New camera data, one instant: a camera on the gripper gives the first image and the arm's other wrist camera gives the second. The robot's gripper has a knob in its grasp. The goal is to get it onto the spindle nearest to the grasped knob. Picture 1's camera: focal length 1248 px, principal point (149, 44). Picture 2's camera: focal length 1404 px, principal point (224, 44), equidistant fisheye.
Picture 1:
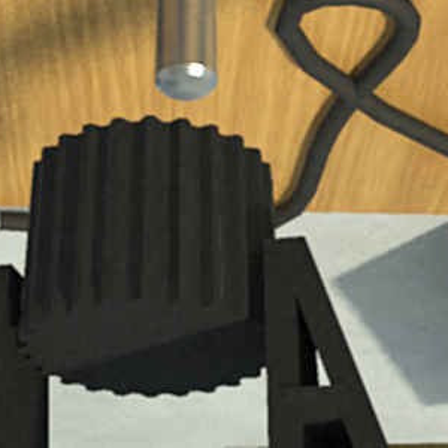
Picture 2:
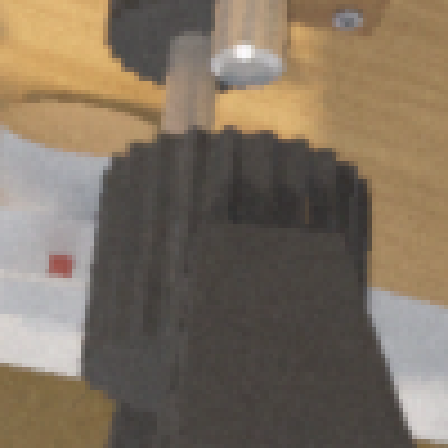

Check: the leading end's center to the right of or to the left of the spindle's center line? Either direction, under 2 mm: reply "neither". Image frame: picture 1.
Left
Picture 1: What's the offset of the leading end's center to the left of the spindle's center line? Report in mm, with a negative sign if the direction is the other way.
3.7
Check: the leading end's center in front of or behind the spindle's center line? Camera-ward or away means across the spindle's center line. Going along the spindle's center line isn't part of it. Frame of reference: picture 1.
Behind
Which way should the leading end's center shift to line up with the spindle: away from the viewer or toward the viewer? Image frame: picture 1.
Toward
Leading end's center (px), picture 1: (152, 179)
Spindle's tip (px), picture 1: (186, 87)
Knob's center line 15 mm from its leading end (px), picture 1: (149, 308)
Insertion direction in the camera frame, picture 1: [0.02, -0.81, 0.58]
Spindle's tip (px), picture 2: (247, 73)
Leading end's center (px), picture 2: (236, 191)
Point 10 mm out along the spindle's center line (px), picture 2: (240, 163)
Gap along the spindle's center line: 11.0 mm
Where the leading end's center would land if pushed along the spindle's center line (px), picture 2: (243, 93)
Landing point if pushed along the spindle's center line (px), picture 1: (153, 94)
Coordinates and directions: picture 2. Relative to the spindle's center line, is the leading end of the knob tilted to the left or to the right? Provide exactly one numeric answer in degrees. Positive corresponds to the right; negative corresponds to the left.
0
